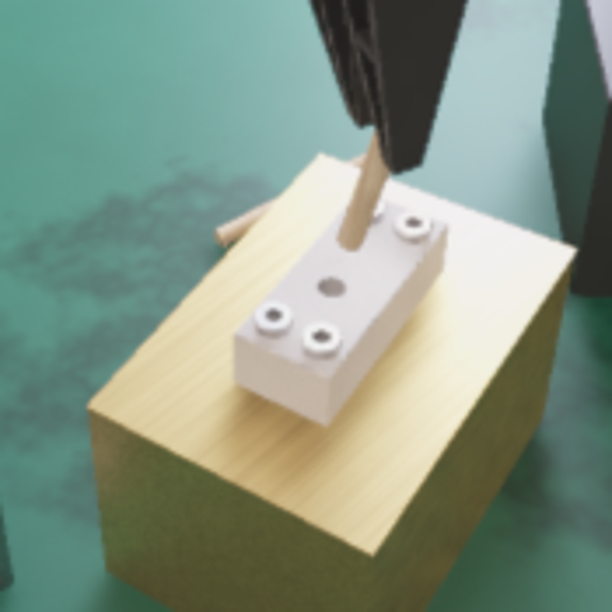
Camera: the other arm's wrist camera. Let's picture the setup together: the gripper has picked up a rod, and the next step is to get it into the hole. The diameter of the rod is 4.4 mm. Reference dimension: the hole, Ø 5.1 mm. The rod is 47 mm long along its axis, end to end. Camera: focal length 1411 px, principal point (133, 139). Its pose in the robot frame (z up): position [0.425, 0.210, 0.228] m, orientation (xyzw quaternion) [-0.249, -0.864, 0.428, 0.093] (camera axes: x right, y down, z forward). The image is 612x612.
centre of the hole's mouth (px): (331, 287)
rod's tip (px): (349, 241)
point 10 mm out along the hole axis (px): (333, 243)
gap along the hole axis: 16.6 mm
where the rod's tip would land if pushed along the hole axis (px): (345, 315)
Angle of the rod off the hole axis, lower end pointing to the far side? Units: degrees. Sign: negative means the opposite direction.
12
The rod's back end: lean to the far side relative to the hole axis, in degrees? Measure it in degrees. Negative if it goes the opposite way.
-12
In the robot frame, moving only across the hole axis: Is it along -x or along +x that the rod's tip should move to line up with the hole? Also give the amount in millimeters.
-x, 2.2 mm
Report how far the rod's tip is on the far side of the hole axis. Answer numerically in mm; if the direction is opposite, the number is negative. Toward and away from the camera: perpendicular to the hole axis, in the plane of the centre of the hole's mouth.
-6.4
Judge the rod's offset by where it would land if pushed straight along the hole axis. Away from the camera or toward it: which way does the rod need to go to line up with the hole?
away
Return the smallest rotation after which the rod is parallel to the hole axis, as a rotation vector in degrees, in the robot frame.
[15, 1, 0]
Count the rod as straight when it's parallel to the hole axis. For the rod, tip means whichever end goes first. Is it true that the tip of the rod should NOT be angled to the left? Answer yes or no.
yes
